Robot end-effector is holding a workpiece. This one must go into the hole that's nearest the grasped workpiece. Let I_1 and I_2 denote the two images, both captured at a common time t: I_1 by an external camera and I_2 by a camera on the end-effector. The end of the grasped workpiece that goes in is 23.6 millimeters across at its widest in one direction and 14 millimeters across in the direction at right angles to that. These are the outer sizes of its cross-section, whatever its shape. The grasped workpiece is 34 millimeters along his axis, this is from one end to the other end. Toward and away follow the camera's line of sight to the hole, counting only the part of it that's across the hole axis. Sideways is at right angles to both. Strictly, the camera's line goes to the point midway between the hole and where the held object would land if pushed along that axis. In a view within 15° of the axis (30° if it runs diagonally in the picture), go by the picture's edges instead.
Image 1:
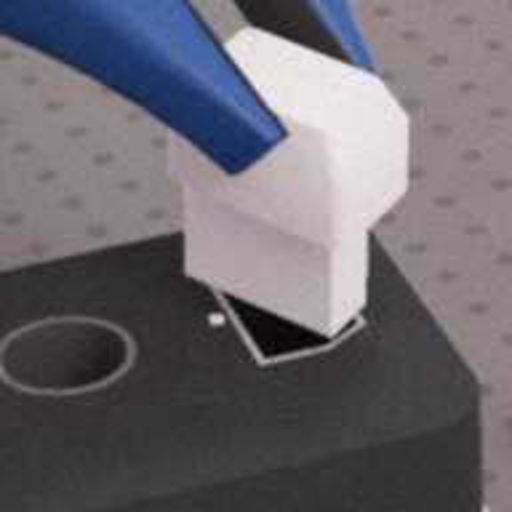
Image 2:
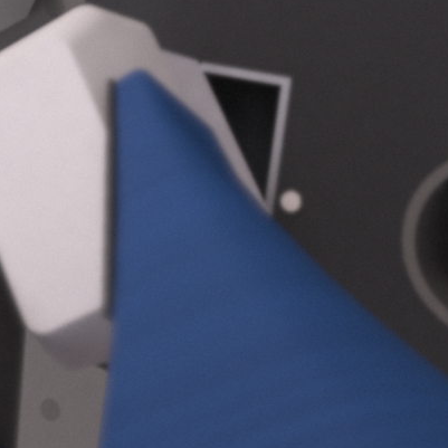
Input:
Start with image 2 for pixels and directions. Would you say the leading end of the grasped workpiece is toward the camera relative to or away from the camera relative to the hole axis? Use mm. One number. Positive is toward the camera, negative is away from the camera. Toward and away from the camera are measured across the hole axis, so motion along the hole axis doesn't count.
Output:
0
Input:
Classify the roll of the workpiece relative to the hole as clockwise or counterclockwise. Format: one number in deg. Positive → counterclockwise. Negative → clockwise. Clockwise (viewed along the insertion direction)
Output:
37
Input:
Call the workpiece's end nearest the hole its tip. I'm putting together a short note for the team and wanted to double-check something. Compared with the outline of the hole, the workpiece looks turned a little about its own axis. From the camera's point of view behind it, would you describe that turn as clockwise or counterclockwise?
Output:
Counterclockwise
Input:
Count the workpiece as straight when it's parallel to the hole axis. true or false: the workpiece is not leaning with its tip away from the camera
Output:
false
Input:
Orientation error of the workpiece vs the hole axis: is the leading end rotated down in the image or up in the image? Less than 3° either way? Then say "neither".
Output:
Down
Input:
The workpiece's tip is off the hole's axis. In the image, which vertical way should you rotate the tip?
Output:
Up
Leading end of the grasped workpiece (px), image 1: (286, 278)
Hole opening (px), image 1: (286, 304)
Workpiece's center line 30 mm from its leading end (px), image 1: (287, 102)
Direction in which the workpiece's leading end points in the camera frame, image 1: [0.03, 0.71, 0.70]
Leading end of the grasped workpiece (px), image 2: (187, 188)
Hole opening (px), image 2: (202, 181)
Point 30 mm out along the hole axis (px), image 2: (83, 229)
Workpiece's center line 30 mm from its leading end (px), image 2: (67, 184)
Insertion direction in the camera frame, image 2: [0.46, -0.03, 0.89]
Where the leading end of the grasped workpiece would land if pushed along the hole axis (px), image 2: (200, 182)
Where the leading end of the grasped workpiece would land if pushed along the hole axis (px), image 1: (287, 303)
